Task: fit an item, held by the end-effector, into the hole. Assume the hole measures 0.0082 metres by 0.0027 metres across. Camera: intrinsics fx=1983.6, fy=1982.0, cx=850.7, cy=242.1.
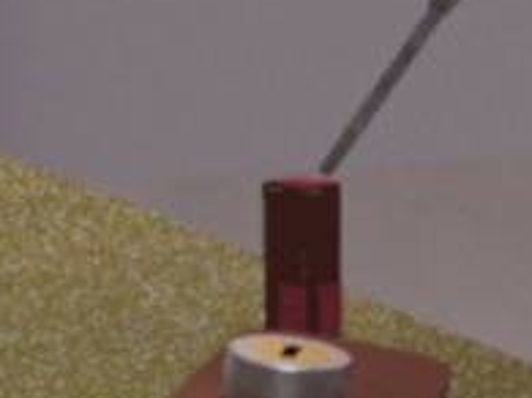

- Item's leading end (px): (324, 173)
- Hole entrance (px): (290, 351)
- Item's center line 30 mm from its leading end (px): (426, 26)
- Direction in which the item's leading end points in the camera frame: [-0.59, 0.80, 0.11]
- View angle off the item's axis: 77°
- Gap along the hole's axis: 31.3 mm
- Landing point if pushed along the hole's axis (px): (296, 353)
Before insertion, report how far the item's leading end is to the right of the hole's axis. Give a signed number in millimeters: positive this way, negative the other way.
1.0
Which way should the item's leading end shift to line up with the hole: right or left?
Left
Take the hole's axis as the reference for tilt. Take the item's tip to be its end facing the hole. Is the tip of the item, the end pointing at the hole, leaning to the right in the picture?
No
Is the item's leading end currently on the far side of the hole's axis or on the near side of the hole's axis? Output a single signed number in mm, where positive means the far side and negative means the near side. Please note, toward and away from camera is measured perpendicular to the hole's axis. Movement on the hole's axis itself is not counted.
-0.9
